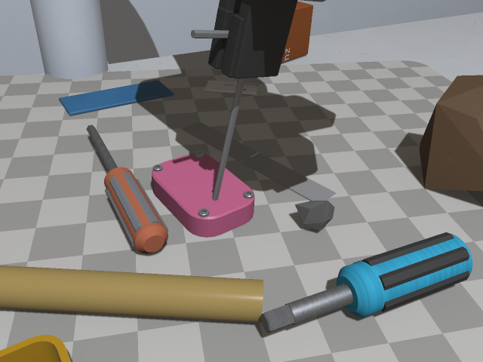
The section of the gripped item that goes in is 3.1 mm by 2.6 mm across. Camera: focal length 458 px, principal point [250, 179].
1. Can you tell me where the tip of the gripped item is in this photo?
[215, 198]
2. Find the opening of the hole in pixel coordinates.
[215, 190]
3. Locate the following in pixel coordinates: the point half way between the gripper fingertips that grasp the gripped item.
[243, 69]
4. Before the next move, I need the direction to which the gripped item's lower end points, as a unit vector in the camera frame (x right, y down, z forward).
[-0.22, 0.83, 0.51]
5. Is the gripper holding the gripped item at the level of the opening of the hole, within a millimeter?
Yes
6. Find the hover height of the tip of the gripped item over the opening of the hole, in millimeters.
0 mm
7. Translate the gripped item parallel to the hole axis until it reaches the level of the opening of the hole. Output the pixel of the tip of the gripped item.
[215, 199]
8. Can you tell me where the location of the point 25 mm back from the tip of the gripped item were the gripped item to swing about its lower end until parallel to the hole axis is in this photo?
[215, 154]
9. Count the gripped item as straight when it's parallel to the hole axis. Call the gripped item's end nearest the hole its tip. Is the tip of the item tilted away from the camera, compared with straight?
No
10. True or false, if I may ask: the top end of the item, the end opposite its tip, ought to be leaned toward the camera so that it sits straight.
True
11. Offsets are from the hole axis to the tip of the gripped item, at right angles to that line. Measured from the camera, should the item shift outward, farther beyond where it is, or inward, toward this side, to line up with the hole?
Outward
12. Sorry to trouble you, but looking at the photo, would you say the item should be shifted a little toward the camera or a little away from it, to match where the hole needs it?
away
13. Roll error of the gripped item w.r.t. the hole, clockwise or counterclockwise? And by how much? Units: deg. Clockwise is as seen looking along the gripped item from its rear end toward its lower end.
Can't tell exactly from this view: somewhere between 51° clockwise and 14° counterclockwise. A closer look or another angle would help.
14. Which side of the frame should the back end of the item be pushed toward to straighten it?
Left
